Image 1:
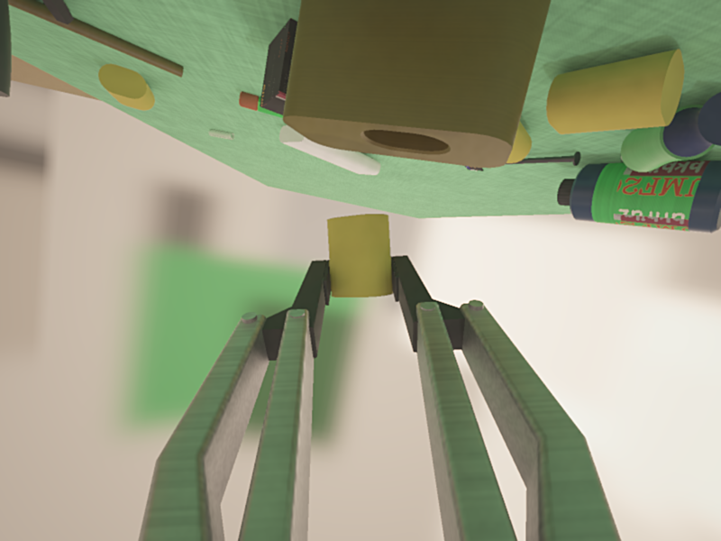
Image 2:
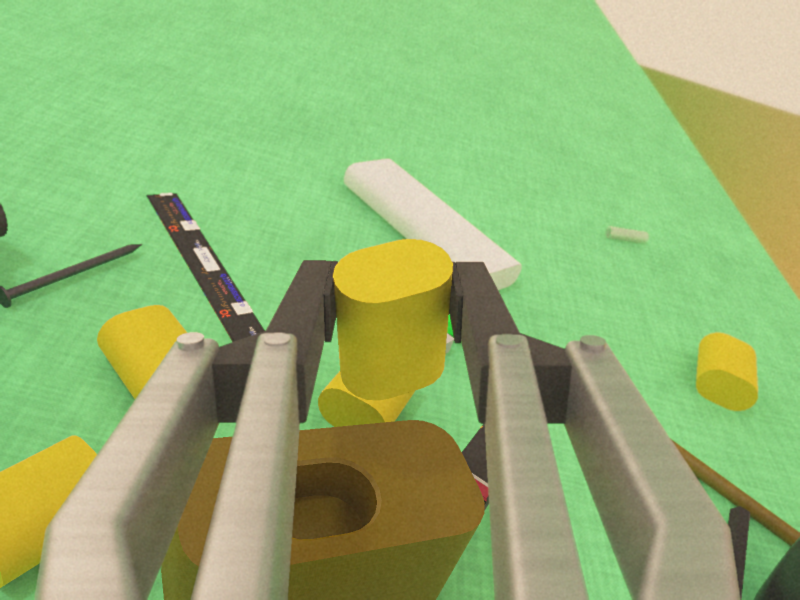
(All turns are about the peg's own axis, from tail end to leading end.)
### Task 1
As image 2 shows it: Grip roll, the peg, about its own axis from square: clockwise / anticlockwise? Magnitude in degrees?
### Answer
anticlockwise, 22 deg
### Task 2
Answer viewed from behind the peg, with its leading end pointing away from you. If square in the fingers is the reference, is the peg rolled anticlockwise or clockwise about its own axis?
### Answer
anticlockwise
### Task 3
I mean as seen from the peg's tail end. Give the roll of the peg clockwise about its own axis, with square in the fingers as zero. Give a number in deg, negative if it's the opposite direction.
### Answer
-22
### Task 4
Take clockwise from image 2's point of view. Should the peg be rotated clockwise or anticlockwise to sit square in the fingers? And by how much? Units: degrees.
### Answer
clockwise, 22 deg
